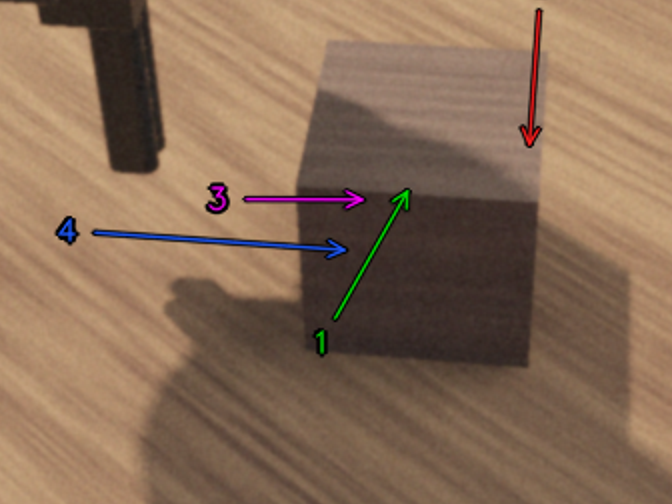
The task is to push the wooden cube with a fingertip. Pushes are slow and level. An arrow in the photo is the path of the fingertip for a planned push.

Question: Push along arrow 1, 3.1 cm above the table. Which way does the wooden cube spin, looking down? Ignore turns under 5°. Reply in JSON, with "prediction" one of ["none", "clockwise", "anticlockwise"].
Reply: {"prediction": "none"}
